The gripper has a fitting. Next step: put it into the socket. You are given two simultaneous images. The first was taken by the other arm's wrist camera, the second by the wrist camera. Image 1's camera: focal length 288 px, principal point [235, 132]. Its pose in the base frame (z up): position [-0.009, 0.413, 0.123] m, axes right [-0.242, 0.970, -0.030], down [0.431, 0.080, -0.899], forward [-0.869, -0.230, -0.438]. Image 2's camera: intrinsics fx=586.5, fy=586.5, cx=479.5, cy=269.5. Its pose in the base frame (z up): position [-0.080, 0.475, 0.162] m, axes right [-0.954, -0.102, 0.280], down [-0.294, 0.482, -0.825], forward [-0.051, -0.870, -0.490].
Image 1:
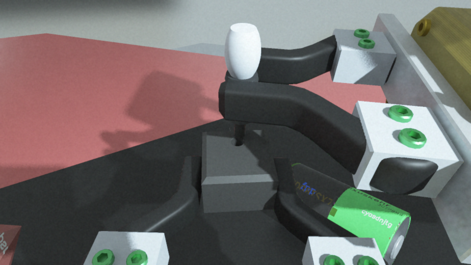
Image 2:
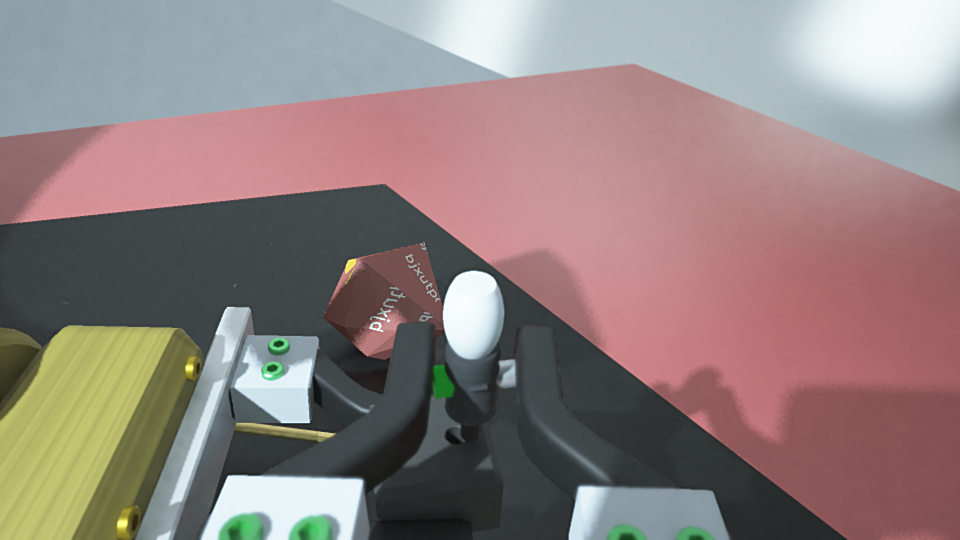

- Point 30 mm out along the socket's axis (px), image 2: [456, 316]
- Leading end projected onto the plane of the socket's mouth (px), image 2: [470, 436]
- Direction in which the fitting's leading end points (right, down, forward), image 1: [-0.02, 0.75, 0.66]
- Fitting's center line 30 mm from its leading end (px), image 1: [242, 50]
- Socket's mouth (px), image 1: [237, 141]
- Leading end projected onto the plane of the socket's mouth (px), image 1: [239, 136]
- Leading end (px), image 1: [239, 134]
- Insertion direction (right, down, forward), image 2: [-0.03, 0.81, 0.58]
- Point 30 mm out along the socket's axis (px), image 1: [240, 58]
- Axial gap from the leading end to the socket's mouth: 0.7 mm
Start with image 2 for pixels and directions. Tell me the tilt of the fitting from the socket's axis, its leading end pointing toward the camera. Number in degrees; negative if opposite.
0.0
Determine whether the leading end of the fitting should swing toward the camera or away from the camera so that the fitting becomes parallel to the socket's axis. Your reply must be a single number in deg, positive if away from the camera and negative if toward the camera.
0.0
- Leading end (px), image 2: [470, 434]
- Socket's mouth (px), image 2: [455, 435]
